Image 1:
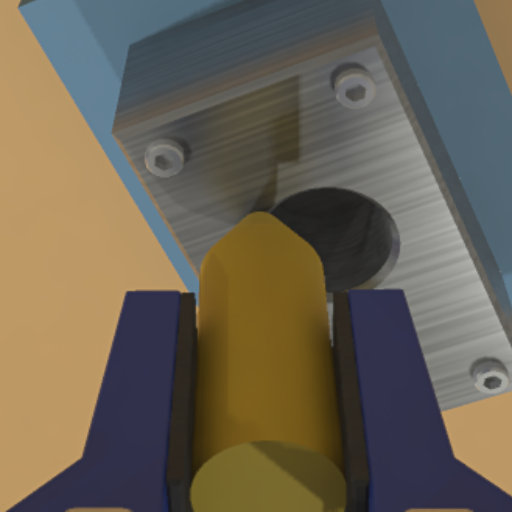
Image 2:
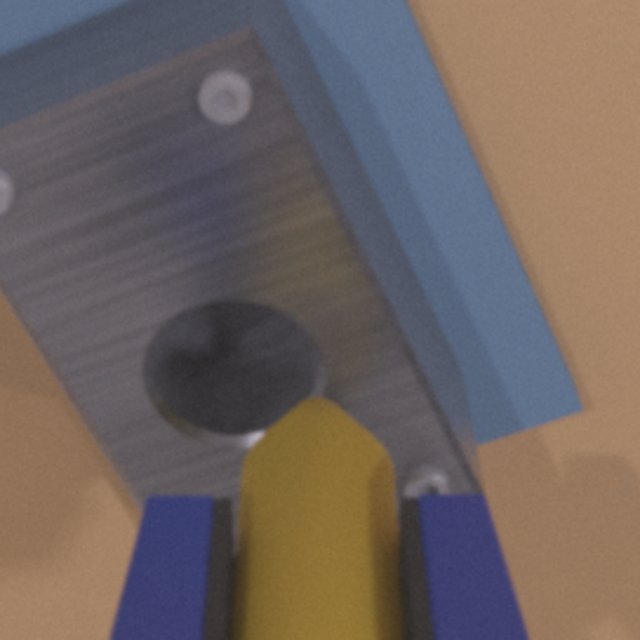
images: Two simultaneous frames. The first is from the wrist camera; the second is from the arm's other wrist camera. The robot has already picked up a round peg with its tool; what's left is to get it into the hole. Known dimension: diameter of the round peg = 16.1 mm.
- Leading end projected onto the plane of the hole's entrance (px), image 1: (259, 220)

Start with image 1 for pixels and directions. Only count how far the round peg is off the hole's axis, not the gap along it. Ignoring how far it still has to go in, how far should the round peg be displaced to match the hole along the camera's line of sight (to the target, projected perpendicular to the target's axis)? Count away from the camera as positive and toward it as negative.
+5.1 mm

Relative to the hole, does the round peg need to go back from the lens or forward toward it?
Back from the lens, 5.1 mm.

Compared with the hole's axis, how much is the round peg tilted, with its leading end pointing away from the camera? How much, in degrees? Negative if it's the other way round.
0
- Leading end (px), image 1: (259, 227)
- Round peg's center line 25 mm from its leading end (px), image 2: (317, 590)
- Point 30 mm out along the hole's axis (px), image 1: (343, 423)
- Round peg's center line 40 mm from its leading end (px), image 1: (268, 483)
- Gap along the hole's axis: 1.4 mm
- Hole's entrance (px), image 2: (234, 375)
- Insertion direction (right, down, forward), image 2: [0.03, -0.42, 0.91]
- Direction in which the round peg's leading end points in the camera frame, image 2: [0.04, -0.42, 0.91]
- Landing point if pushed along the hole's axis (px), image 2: (317, 408)
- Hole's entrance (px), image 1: (326, 246)
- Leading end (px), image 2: (317, 416)
